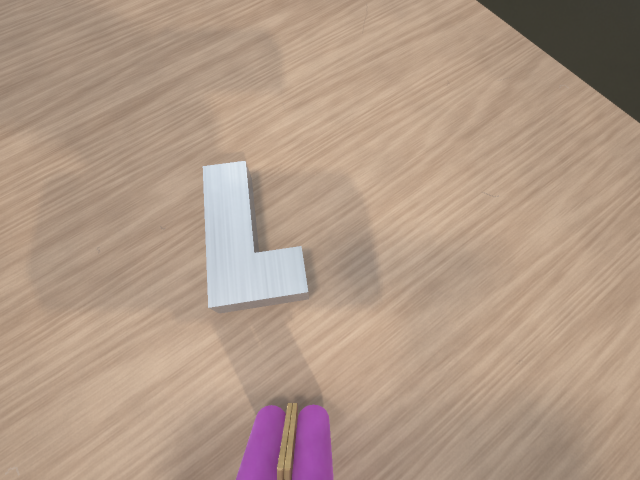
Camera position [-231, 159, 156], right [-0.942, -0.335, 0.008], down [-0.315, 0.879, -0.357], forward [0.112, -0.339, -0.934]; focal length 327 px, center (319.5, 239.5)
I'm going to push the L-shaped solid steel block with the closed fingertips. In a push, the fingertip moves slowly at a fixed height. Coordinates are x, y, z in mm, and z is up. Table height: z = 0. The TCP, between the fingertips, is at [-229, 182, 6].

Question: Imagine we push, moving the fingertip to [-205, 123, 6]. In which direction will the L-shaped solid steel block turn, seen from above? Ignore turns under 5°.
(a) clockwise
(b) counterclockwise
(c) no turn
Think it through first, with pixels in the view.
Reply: The push goes from [292, 419] to [290, 268].
In the view, it goes mostly up.
The center of mass is at [244, 244].
The push's line passes right of the center of mass.
Pushing up, right of the center of mass, turns it counterclockwise.
Answer: b
